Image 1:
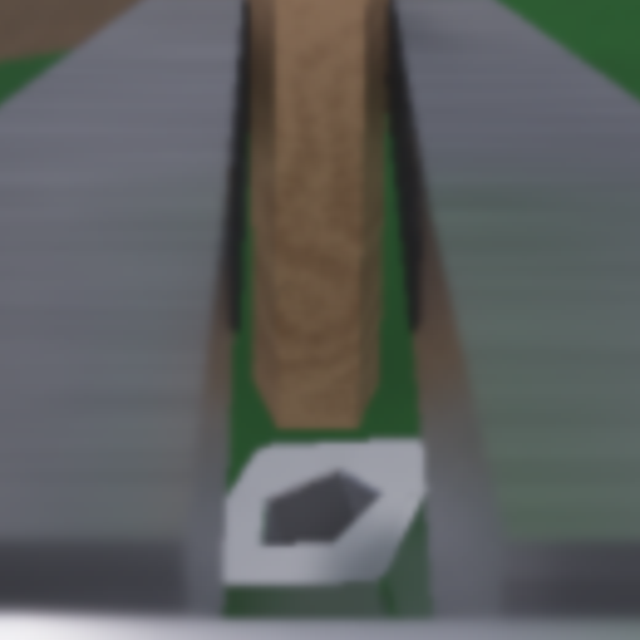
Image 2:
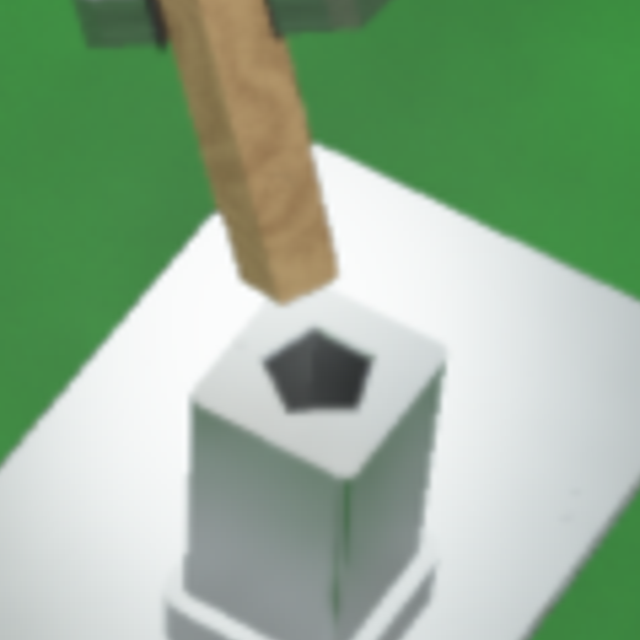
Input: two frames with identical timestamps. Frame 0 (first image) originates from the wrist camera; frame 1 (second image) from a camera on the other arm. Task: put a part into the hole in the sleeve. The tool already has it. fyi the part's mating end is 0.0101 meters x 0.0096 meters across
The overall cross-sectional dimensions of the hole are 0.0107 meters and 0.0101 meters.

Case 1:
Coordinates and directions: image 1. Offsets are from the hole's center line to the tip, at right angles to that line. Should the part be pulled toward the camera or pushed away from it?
pushed
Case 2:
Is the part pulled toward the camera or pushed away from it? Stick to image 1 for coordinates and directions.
pulled
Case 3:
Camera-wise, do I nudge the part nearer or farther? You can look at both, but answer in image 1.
farther
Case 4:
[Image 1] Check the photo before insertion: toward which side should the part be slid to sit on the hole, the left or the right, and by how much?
The left, 3.0 mm
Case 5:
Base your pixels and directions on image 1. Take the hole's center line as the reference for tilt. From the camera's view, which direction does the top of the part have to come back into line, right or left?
Left
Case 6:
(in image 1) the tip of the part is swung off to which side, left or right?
left
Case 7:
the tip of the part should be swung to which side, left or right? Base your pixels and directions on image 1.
right
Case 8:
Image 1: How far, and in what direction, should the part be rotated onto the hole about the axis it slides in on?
20 degrees clockwise
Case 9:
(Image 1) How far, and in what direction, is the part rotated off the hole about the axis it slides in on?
20 degrees counterclockwise
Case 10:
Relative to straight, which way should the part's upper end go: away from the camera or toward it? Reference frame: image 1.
Its upper end should go away from the camera.
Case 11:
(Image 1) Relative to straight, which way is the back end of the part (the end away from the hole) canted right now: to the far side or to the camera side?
Camera side
